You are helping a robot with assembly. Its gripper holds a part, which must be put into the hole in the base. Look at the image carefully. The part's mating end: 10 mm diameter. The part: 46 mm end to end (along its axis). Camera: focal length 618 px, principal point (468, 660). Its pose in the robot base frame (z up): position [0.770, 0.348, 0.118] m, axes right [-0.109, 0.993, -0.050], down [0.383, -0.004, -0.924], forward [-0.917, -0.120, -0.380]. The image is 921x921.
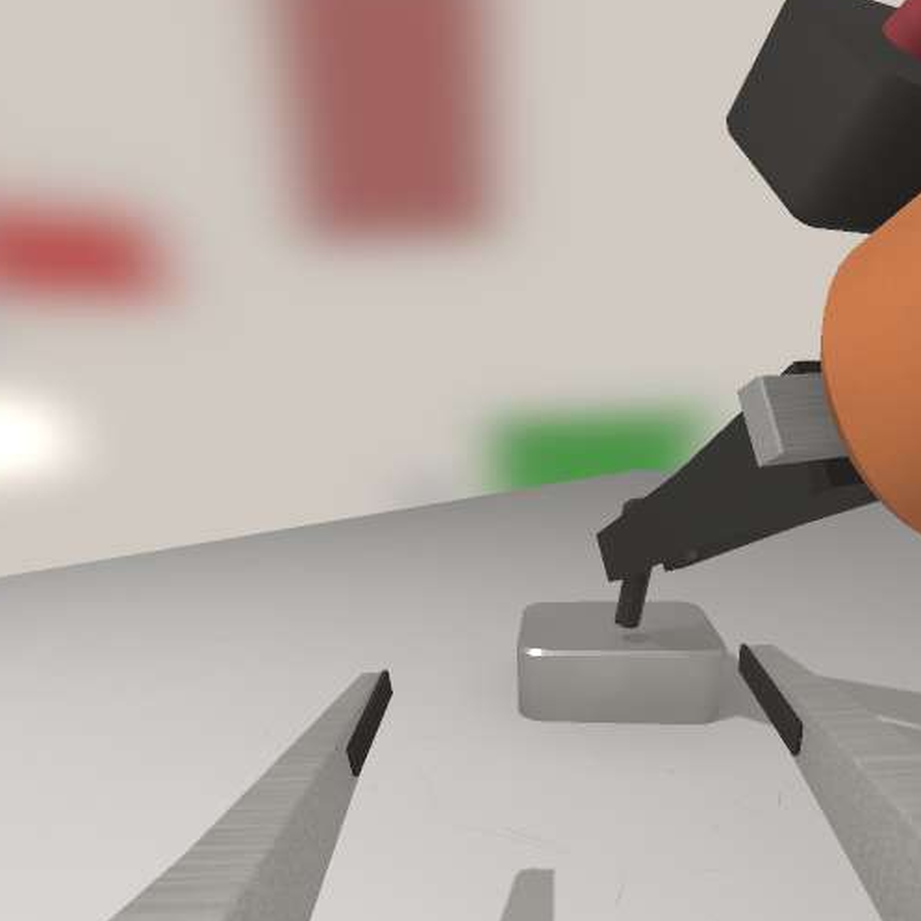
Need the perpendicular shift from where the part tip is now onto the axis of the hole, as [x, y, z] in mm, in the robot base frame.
[-2.3, 4.3, 0.0]

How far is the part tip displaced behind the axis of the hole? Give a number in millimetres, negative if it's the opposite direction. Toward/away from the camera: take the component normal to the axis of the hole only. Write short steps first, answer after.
Tip at (626, 622), hole at (636, 638)
Gap along the axis ≈ 7.2 mm
Pushed straight in, it lands at (625, 640)
Its miss has a component of 2.6 px toward the viewer
Scale that way ≈ 0.89 px/mm
Offset = 2.6 / 0.89 = 2.9 mm
Answer: -2.9

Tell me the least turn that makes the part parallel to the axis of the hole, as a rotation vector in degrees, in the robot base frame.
[7, -10, 0]

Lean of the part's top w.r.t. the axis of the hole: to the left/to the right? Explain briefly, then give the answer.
Tip at (626, 622)
10 mm back along its center line: (631, 599)
If it were straight, that would be at (628, 598)
The difference has a component of 3.7 px to the right
At about 2.72 px/mm, that's 3.7 / 2.72 = 1.4 mm
Its top leans asin(1.4 / 10) = 8° that way, so its tip points to the left
Answer: Right

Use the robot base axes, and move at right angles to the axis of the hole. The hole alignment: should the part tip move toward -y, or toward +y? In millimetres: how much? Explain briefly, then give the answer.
Move to the right ≈ 4.0 mm, along [0.15, 0.99, 0.00]
Move away from the viewer ≈ 2.9 mm, along [-0.99, 0.15, 0.00]
y: 4.0 × 0.99 + 2.9 × 0.15 = 4.4 mm
Answer: +y, 4.4 mm

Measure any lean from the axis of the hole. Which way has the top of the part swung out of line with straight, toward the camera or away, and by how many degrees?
Toward the camera, 9°

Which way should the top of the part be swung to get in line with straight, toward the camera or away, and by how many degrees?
Away from the camera, 9°
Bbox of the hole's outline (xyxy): [622, 633, 650, 642]
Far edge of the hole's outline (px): (636, 633)
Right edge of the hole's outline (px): (650, 638)
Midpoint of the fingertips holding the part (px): (638, 553)
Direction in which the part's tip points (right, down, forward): [-0.05, 0.84, 0.54]
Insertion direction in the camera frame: [0.05, 0.92, 0.38]
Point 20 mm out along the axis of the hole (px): (639, 588)
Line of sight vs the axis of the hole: 70°
